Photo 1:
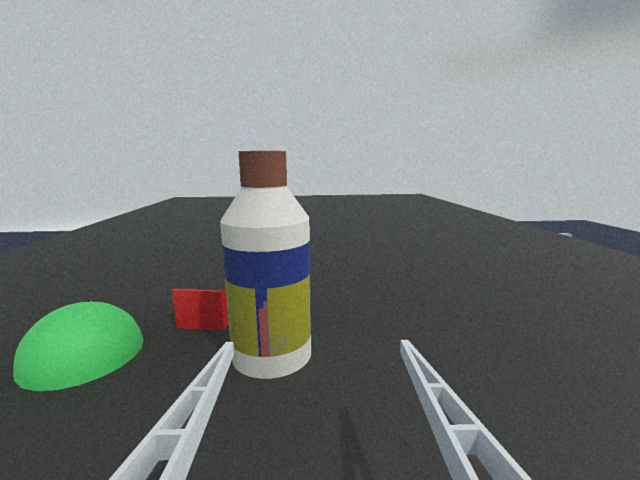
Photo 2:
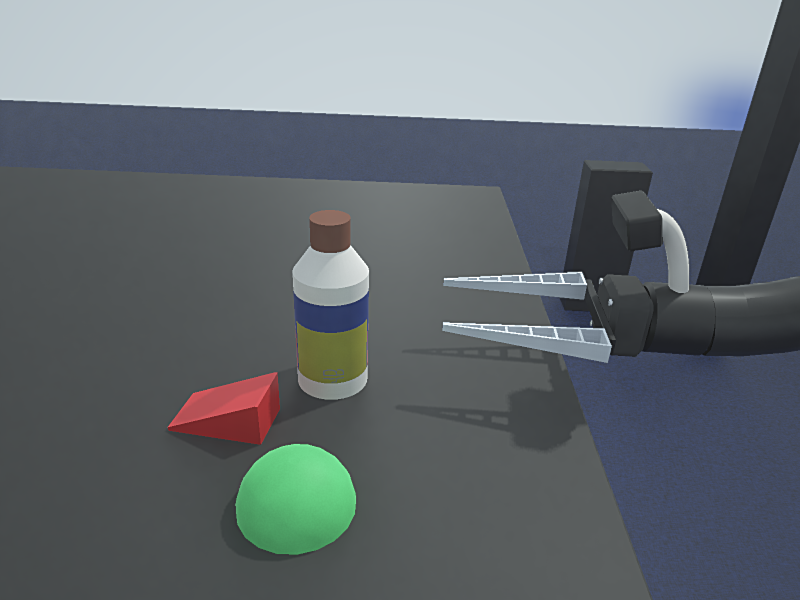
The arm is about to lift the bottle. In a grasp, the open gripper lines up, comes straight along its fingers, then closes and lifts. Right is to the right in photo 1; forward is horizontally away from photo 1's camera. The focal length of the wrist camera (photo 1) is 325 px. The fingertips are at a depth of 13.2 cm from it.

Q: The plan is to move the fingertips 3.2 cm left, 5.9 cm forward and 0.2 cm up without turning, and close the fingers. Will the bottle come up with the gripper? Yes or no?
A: No

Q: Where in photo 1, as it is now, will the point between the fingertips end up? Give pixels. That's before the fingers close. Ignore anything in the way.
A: [262, 287]

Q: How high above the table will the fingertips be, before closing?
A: 5.9 cm
